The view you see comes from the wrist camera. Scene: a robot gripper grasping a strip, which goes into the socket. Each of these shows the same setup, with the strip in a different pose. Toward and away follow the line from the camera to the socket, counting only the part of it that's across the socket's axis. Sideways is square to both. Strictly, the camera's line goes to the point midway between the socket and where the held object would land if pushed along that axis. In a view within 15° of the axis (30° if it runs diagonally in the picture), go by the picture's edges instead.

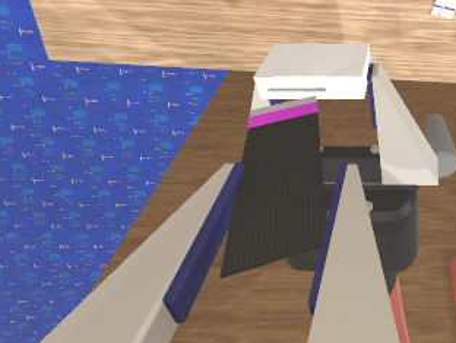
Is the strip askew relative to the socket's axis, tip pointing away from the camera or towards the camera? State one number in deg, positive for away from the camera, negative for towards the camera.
14.6
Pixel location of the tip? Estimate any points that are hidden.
x=284, y=103
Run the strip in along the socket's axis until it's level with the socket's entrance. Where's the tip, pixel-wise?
x=294, y=83

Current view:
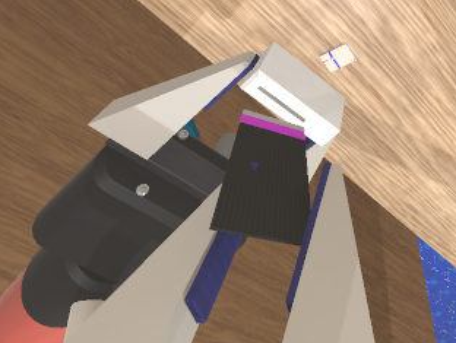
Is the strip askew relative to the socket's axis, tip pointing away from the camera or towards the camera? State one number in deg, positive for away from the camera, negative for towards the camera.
17.4
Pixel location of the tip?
x=274, y=119
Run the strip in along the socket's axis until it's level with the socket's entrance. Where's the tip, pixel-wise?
x=282, y=100

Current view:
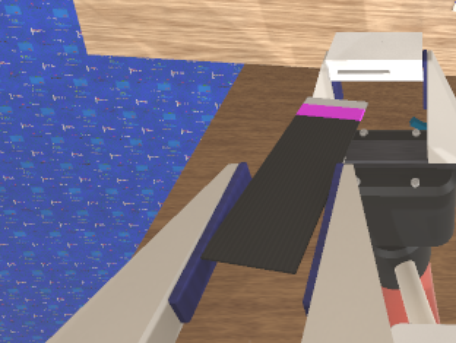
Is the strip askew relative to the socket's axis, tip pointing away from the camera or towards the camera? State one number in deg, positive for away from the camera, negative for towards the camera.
3.6
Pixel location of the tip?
x=337, y=100
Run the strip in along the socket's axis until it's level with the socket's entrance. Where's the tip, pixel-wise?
x=350, y=55

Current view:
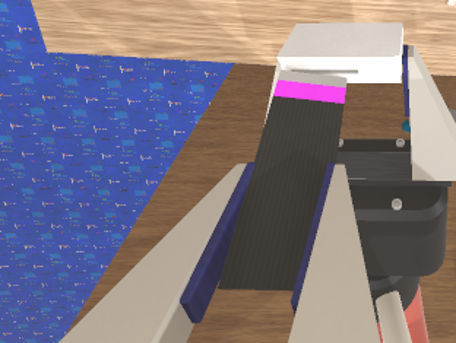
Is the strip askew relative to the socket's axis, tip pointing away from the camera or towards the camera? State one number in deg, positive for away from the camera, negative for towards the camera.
-15.4
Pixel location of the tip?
x=314, y=74
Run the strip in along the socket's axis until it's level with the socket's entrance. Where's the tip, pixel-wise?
x=315, y=71

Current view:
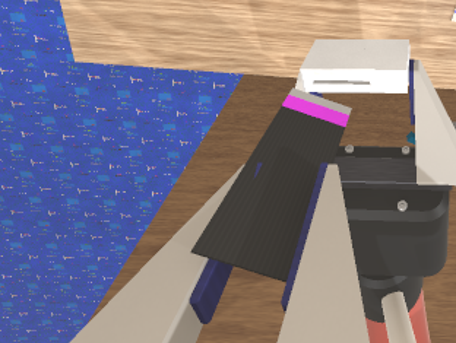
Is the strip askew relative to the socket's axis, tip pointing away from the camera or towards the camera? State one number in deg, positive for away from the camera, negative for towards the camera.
2.3
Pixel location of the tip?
x=322, y=99
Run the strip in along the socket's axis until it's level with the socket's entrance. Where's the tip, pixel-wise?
x=331, y=76

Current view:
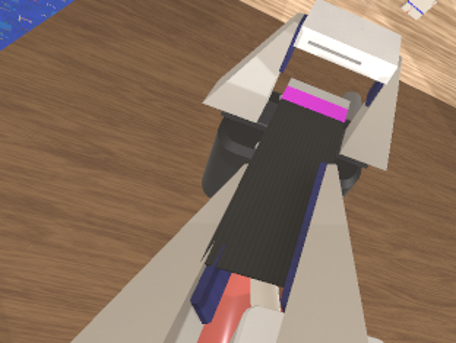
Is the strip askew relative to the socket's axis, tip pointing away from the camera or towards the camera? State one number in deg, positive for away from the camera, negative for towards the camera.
0.0
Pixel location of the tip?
x=320, y=90
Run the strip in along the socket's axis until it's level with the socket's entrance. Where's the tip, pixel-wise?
x=334, y=53

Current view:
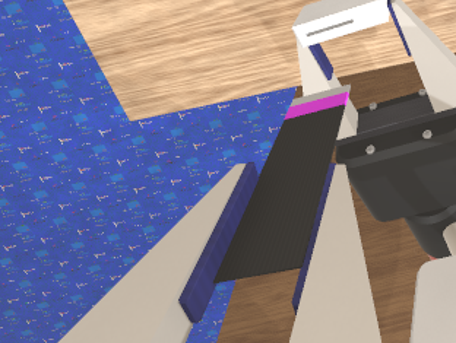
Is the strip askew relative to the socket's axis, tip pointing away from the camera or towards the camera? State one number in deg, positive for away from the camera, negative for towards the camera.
-3.6
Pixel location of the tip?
x=321, y=92
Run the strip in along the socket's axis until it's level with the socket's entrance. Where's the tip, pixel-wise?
x=338, y=38

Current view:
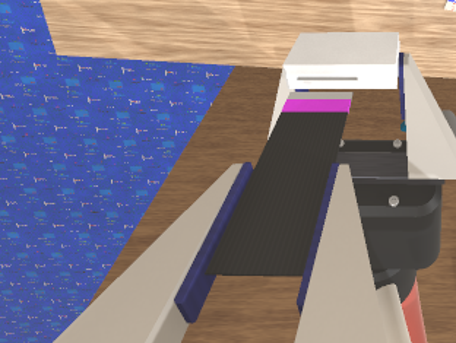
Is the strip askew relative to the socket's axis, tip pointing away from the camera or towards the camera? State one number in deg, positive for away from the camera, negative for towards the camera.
0.0
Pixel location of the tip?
x=321, y=92
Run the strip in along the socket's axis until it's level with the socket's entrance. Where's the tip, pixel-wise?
x=326, y=78
